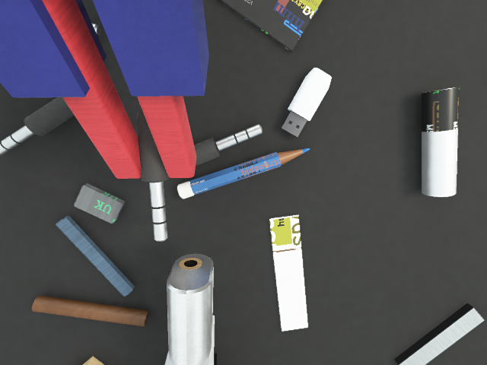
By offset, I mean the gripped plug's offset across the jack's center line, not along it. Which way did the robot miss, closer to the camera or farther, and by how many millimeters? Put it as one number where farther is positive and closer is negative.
-4.2 mm

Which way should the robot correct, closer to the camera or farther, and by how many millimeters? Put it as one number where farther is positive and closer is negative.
+4.2 mm

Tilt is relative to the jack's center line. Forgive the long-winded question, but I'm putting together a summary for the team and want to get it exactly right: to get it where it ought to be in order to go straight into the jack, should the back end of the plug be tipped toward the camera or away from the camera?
Toward

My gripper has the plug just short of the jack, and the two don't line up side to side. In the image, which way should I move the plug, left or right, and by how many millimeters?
Right, 14.4 mm

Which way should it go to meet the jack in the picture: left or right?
Right

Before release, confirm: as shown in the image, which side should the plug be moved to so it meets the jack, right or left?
Right

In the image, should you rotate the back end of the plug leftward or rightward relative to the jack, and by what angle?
Rightward, 3°
